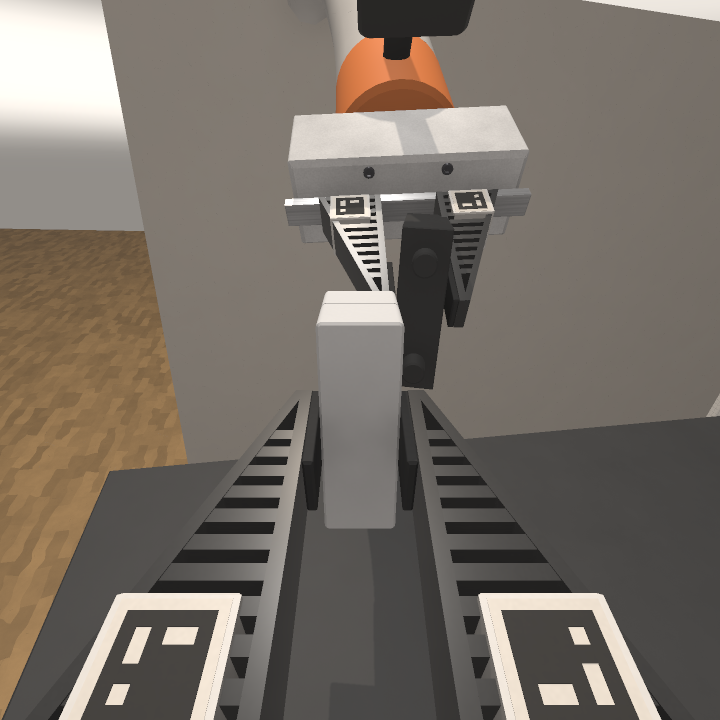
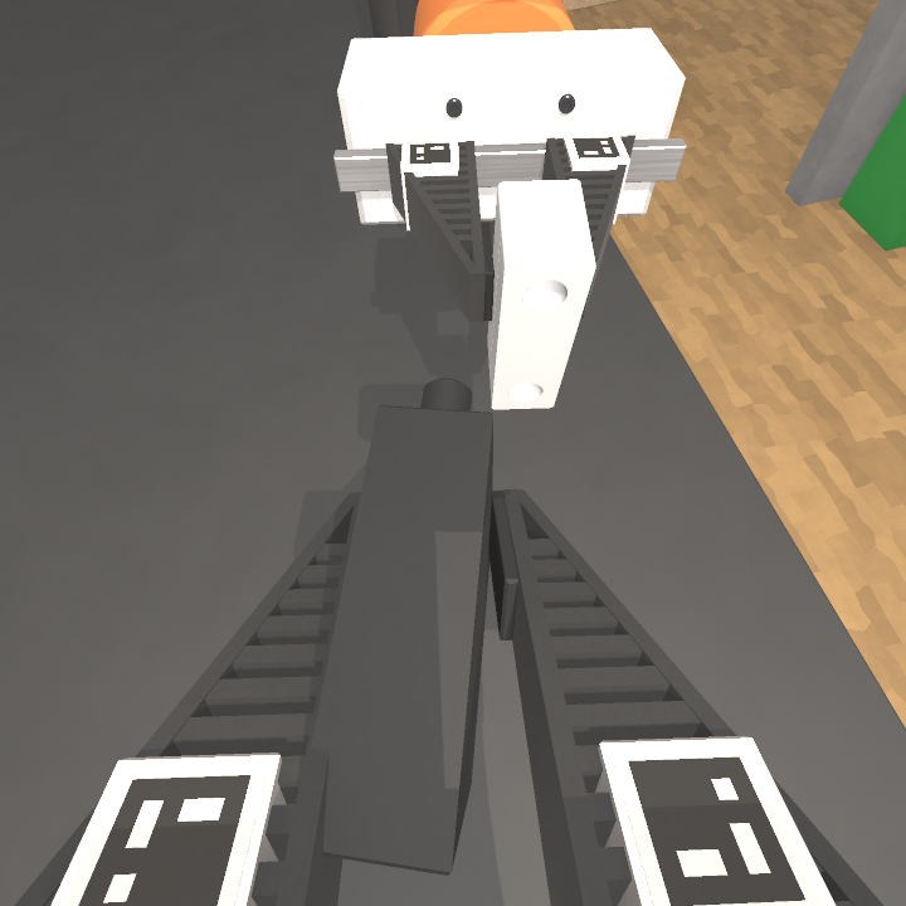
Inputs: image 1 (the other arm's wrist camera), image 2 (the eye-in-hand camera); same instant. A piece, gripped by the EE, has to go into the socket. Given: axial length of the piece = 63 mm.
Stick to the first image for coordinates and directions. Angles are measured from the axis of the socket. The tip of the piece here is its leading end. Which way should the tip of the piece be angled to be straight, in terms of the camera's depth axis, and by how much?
Away from the camera, 2°
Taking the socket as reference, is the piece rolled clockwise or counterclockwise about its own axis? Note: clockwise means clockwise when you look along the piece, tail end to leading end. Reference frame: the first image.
counterclockwise
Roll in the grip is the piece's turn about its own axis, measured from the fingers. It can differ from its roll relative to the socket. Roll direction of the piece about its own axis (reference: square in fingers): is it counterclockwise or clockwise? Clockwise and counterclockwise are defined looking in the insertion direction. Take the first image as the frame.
counterclockwise
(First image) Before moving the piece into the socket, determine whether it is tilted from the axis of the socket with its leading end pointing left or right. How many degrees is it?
left, 7°
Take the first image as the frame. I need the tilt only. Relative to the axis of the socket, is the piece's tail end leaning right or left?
right
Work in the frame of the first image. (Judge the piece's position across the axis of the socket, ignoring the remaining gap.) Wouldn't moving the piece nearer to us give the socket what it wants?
No
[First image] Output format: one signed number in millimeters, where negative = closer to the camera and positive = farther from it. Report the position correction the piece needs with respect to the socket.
6
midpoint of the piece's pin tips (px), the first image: (418, 323)
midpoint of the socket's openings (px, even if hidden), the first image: (360, 388)
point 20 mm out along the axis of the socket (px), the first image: (360, 358)
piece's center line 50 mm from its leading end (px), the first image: (419, 286)
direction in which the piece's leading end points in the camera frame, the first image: [-0.13, 0.40, -0.91]
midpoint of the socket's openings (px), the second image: (533, 350)
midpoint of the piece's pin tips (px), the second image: (455, 439)
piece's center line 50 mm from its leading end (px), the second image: (421, 715)
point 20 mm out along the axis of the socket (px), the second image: (541, 424)
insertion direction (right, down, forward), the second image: [-0.02, -0.90, 0.43]
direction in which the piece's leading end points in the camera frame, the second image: [0.11, -0.90, 0.41]
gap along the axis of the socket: 28 mm
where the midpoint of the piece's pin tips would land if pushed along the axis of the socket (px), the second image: (452, 328)
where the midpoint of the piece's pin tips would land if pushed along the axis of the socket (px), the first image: (432, 357)
